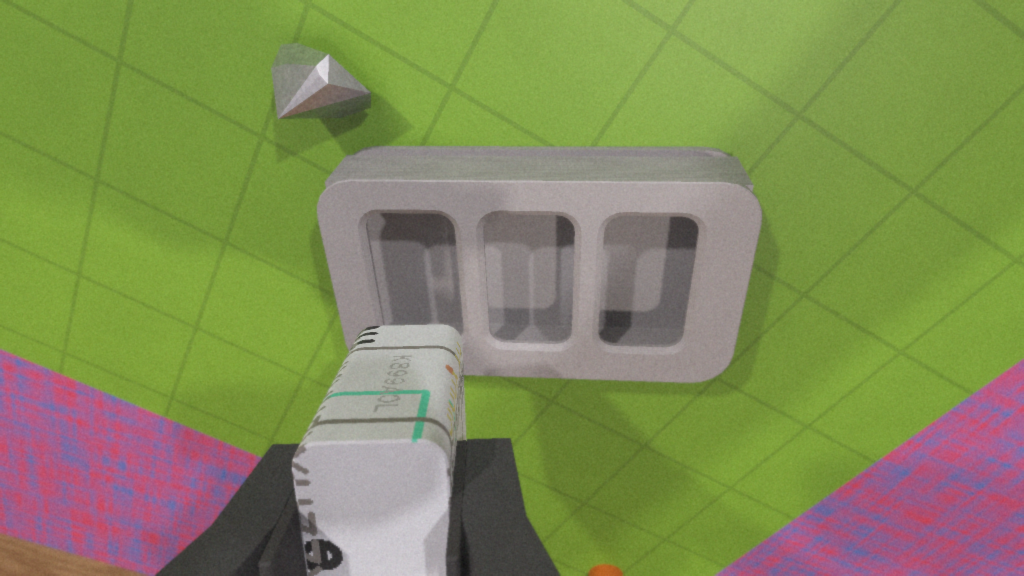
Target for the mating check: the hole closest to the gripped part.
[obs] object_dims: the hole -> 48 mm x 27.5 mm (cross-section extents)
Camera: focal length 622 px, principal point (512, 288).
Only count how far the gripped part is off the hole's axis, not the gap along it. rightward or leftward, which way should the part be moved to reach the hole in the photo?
leftward

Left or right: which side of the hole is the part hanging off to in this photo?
right

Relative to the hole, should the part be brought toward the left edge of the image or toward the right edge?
It should be brought toward the left edge.

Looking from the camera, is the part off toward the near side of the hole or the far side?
Far side

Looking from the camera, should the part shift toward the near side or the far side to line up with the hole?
Near side

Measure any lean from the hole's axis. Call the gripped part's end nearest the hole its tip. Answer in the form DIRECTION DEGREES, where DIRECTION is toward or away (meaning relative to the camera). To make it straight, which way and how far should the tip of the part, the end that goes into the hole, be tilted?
toward 17
